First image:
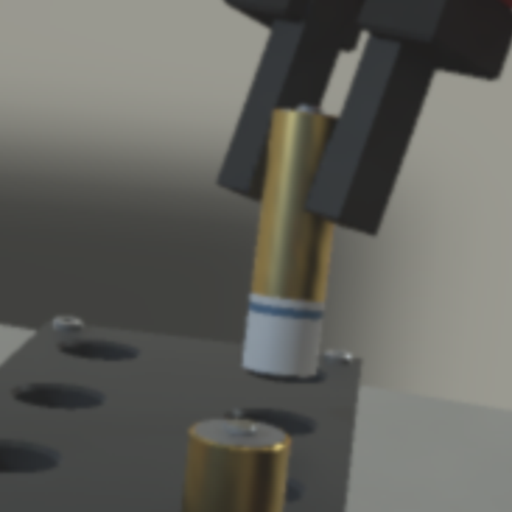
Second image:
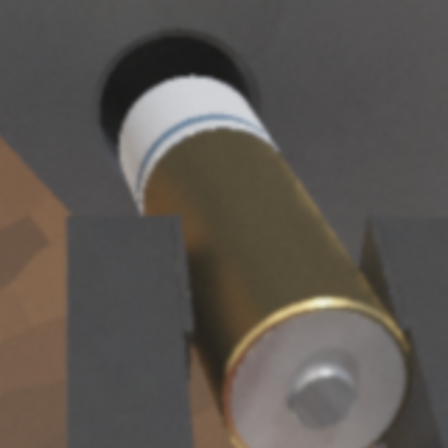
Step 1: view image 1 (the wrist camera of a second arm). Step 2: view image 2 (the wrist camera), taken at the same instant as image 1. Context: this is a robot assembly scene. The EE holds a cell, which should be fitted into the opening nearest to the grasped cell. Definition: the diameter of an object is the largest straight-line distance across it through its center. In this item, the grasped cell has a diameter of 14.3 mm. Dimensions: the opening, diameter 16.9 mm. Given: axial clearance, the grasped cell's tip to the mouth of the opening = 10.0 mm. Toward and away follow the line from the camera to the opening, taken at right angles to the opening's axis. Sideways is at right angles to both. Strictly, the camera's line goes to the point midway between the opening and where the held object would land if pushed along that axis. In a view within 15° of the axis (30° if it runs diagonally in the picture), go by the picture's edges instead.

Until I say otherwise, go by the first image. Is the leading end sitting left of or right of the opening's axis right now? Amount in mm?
0.3 mm right
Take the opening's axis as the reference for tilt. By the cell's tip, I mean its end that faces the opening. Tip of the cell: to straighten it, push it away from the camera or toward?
Away
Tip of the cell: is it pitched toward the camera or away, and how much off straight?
Toward, 7°
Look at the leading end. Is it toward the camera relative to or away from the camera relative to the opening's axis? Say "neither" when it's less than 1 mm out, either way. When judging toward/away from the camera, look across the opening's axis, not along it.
neither
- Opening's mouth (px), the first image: (271, 421)
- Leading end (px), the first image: (278, 371)
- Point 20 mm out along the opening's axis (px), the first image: (282, 321)
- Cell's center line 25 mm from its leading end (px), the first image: (294, 243)
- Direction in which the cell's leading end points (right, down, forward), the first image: [-0.12, 0.99, 0.07]
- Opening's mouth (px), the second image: (176, 113)
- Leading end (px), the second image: (188, 142)
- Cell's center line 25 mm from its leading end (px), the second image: (242, 245)
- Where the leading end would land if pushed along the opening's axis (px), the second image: (177, 118)
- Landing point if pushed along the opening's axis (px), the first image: (273, 421)
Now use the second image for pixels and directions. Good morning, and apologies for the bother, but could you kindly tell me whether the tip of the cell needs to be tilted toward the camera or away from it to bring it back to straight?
Away
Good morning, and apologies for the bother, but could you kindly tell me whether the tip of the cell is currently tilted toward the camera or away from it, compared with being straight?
Toward
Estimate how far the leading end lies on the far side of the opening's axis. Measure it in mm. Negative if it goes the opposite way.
0.6
